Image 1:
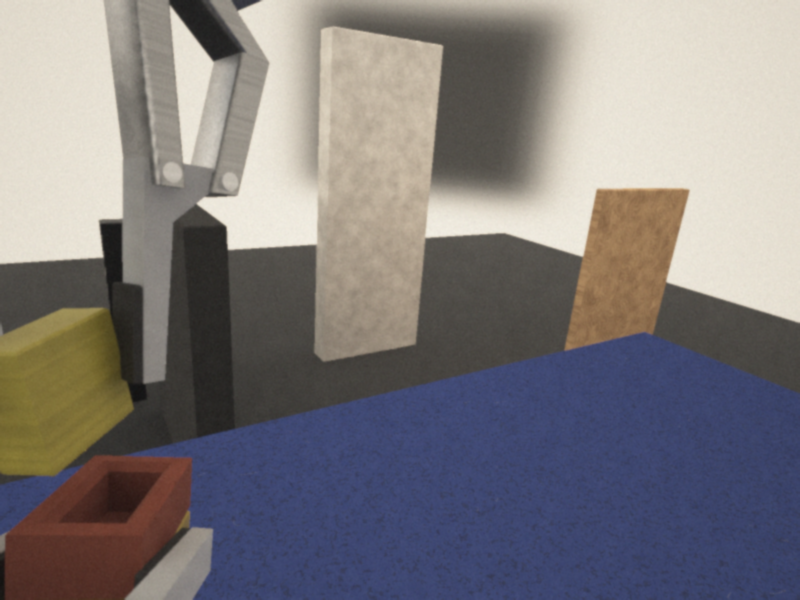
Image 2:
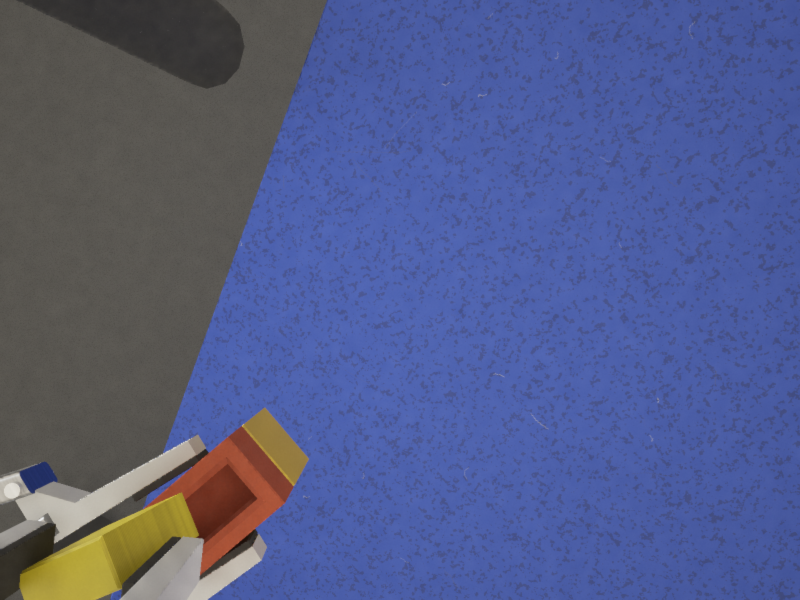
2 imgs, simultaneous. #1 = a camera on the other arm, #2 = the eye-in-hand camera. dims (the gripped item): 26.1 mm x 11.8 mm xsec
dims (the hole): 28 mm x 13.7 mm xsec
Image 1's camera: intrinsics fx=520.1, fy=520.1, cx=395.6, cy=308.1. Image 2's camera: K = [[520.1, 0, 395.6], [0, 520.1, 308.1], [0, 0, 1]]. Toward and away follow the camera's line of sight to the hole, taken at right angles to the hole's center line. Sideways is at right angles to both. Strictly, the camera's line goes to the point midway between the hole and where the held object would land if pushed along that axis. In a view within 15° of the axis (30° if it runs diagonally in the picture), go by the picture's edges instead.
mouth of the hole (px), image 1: [115, 488]
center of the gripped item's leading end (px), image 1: [74, 440]
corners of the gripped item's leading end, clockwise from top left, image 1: [7, 474], [91, 412], [130, 412], [54, 476]
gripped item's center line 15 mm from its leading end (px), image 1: [57, 380]
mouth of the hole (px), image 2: [204, 514]
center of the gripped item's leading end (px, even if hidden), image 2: [153, 529]
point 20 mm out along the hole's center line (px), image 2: [175, 546]
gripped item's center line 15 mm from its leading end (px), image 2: [108, 556]
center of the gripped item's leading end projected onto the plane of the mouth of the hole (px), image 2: [174, 509]
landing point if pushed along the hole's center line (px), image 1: [73, 498]
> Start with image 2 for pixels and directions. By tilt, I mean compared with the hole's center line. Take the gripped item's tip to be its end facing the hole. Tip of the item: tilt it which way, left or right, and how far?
15° to the left
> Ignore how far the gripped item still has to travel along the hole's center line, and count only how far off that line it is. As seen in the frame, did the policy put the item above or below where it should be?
Above
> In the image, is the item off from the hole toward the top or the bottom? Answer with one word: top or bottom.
top
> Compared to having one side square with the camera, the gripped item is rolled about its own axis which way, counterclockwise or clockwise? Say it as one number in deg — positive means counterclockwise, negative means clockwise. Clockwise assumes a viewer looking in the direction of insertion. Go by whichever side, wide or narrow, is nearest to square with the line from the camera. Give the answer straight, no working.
-6
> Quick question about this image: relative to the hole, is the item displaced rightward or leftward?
It's displaced leftward.
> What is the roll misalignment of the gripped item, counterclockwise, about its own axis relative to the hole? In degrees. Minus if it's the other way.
-15
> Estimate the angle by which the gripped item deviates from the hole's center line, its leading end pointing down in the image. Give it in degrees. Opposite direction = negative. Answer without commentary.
0
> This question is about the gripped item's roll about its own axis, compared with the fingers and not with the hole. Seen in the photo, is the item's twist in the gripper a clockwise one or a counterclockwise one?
It's a counterclockwise twist.
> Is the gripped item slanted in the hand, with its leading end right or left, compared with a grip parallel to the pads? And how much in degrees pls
14° right
